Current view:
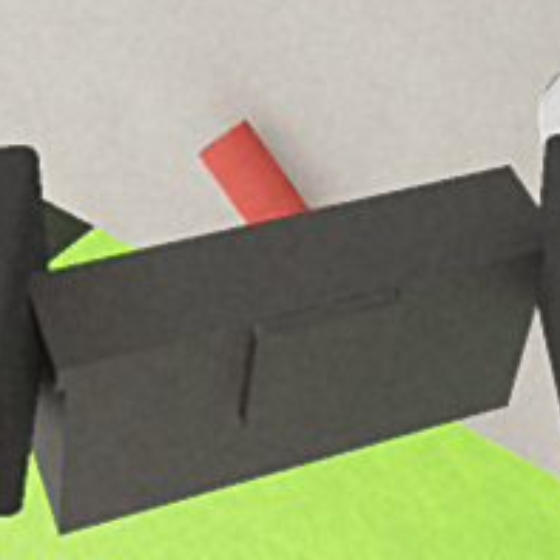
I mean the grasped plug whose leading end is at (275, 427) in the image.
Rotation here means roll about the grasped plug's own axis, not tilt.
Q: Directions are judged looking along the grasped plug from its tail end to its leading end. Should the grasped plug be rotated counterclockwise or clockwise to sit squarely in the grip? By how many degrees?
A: Clockwise, 20 deg

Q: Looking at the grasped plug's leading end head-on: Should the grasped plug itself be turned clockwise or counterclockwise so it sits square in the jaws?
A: Counterclockwise

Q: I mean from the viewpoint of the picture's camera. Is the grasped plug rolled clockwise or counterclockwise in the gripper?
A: Counterclockwise
